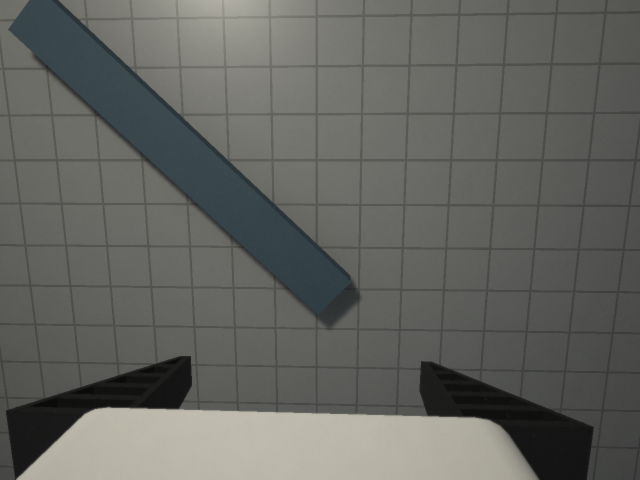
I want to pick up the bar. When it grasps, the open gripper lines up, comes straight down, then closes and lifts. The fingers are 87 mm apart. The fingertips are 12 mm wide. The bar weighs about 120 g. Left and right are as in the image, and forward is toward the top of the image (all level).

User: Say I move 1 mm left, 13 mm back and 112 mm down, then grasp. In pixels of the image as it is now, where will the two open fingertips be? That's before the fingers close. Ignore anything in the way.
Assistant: (250, 306) and (380, 308)

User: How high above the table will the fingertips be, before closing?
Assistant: 13 mm

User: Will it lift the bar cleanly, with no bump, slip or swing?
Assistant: No

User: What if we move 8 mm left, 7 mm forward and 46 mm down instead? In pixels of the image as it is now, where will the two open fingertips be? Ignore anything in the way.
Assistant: (208, 312) and (383, 315)

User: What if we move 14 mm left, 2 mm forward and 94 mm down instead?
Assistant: (223, 293) and (364, 295)

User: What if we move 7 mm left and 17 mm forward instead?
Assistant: (171, 328) and (404, 333)

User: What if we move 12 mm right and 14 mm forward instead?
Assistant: (221, 336) and (455, 341)
